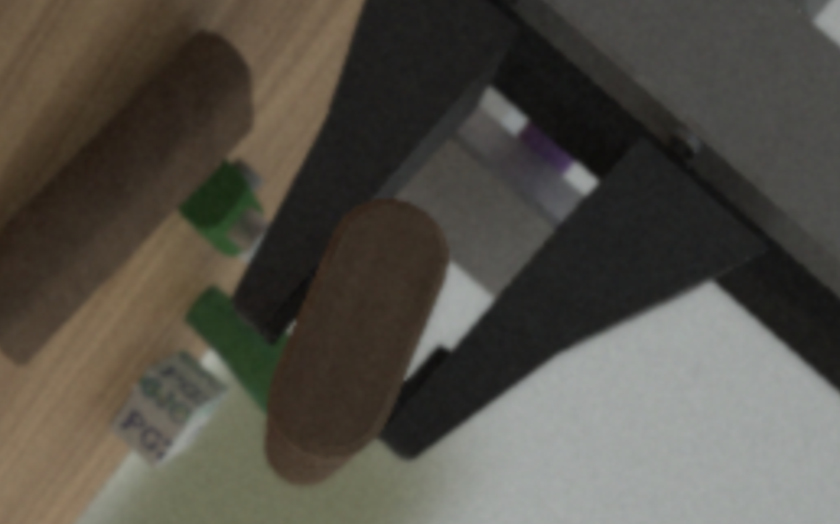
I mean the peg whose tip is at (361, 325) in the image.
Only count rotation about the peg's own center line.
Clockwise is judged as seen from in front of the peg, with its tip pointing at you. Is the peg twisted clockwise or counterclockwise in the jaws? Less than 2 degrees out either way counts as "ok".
Counterclockwise
